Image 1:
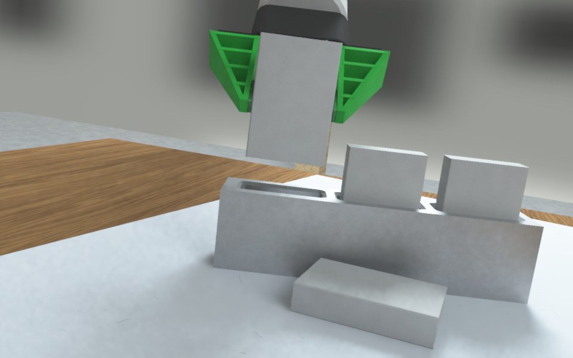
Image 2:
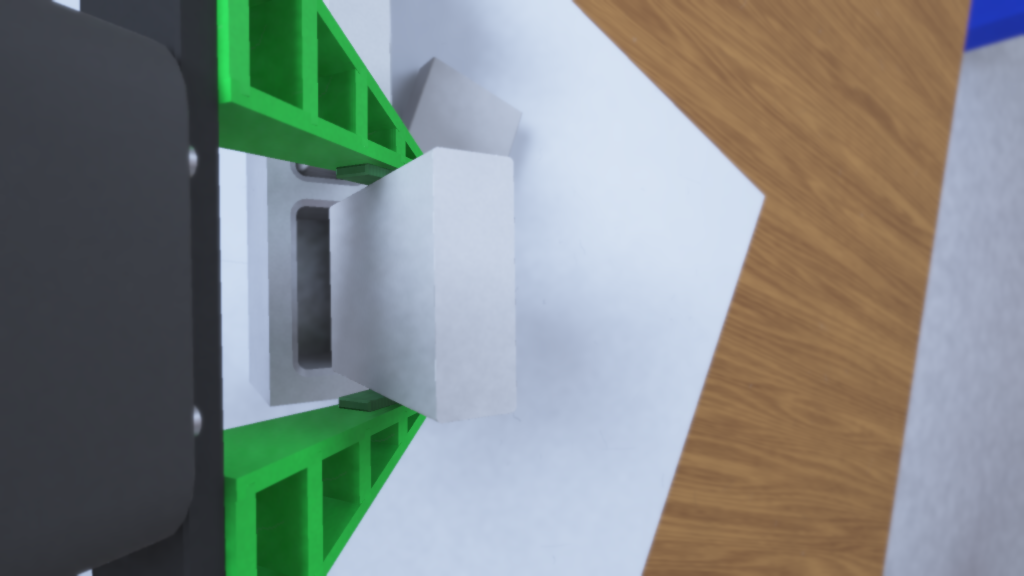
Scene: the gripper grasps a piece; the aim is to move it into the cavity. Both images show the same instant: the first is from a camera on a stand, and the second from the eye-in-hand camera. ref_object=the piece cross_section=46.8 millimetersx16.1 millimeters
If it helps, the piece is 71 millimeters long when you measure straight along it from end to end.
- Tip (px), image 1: [285, 159]
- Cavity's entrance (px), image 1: [281, 189]
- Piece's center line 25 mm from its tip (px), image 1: [290, 118]
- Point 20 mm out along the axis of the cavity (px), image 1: [285, 157]
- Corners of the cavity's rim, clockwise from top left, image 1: [242, 181], [322, 190], [324, 197], [239, 187]
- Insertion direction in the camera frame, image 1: [-0.11, 0.97, 0.20]
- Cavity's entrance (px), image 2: [332, 288]
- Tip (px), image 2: [359, 288]
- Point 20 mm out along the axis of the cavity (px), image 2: [350, 288]
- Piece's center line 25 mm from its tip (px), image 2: [388, 287]
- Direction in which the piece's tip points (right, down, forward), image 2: [-0.52, 0.00, 0.85]
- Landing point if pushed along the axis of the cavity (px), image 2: [341, 288]
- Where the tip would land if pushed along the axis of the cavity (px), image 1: [281, 190]
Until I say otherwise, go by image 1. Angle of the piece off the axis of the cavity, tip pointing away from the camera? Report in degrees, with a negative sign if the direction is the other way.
-1
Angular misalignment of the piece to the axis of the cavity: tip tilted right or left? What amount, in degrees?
Left, 1°
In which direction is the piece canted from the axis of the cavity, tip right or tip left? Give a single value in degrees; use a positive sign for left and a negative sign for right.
1
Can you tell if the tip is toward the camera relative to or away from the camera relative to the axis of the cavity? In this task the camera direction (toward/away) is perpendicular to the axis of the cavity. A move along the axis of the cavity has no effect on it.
Toward
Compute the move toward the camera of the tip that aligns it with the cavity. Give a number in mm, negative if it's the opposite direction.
-3.0
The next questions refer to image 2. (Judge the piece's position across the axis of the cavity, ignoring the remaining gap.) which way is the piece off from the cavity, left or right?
right
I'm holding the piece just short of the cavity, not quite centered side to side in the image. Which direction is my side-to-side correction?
Leftward.
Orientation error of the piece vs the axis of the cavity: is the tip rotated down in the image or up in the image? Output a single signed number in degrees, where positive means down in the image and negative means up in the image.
1
